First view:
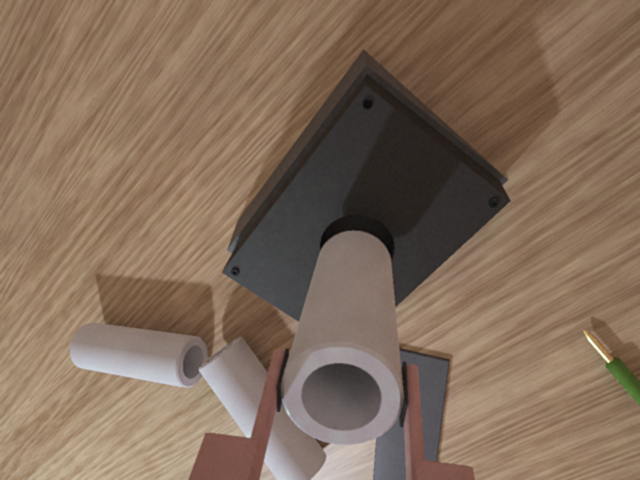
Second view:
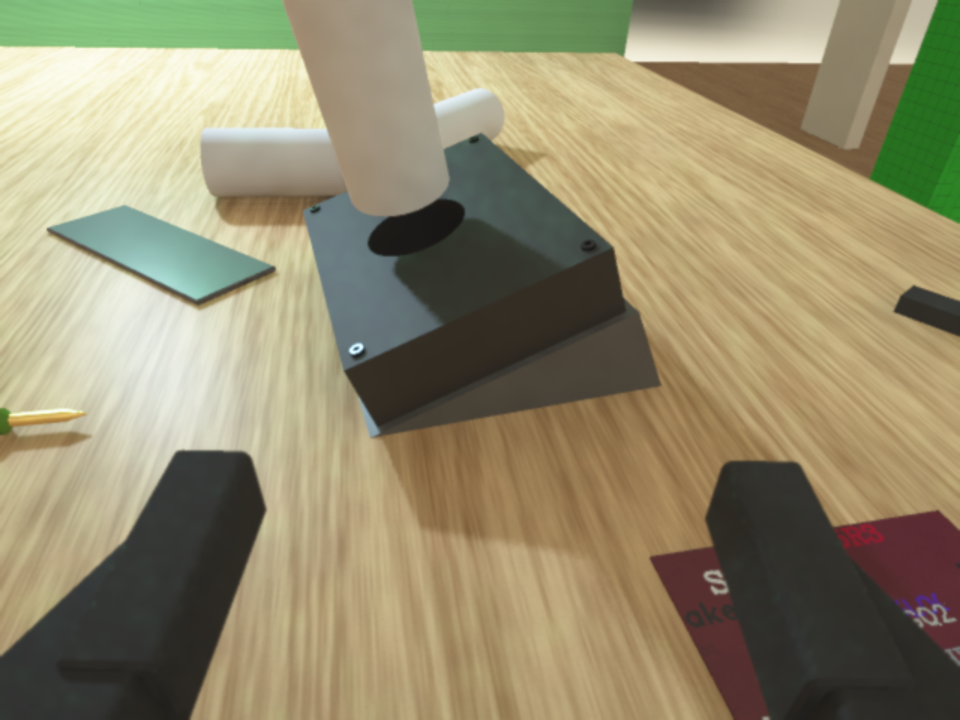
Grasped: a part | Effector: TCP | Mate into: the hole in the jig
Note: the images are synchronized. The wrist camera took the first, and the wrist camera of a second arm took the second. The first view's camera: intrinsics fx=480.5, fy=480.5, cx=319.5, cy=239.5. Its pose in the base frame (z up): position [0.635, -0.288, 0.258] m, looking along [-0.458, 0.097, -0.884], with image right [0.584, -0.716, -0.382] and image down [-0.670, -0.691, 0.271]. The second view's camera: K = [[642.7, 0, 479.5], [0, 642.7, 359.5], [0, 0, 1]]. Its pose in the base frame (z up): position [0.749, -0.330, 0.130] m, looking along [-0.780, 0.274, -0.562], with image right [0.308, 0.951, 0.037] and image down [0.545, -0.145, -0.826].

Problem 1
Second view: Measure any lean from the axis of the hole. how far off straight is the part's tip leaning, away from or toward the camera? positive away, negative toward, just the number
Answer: +8°
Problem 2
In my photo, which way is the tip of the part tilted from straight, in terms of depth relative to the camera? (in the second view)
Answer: Away from the camera
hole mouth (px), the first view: (357, 248)
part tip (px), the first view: (354, 265)
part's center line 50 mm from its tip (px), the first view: (349, 315)
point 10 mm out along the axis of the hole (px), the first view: (356, 258)
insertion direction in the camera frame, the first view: [0.11, -0.49, 0.86]
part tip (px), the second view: (399, 186)
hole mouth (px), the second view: (415, 226)
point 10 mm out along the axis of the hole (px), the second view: (405, 202)
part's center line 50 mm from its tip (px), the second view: (358, 38)
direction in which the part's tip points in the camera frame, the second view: [0.15, 0.68, 0.72]
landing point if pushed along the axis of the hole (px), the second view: (415, 225)
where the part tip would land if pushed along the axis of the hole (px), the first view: (355, 248)
